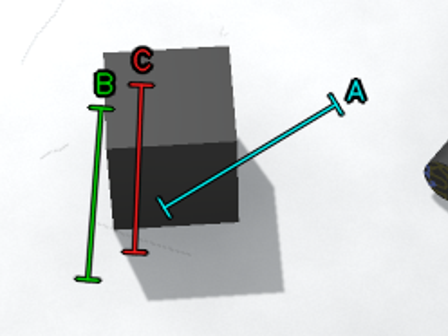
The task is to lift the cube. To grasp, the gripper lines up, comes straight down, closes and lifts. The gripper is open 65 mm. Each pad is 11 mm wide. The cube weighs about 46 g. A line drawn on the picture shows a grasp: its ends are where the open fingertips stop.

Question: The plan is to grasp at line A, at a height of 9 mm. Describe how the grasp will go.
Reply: A finger hits the cube on the way in.
